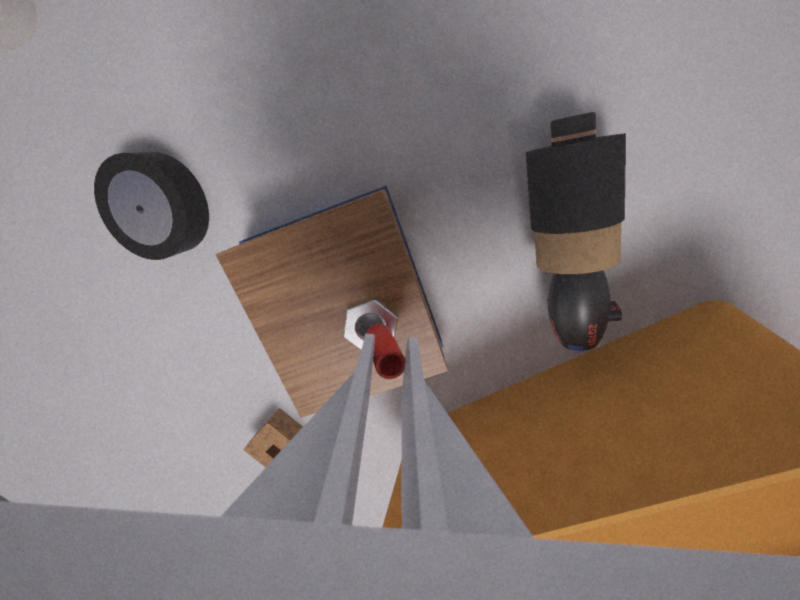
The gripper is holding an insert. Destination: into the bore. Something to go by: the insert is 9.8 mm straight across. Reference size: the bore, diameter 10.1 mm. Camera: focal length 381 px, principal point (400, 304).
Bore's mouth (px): (370, 327)
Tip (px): (378, 336)
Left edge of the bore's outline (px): (357, 325)
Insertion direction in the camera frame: [0.00, -0.32, 0.95]
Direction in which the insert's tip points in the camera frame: [-0.19, -0.26, 0.95]
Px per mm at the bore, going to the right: 2.7
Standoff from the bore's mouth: 1.1 mm
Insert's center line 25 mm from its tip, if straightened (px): (374, 368)
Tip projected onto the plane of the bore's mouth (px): (379, 335)

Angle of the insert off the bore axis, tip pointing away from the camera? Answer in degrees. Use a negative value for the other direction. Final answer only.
5

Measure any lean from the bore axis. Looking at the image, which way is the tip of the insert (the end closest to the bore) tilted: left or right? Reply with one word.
left

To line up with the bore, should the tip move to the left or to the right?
Left

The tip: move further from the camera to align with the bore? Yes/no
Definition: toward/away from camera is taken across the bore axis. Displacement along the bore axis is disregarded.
No
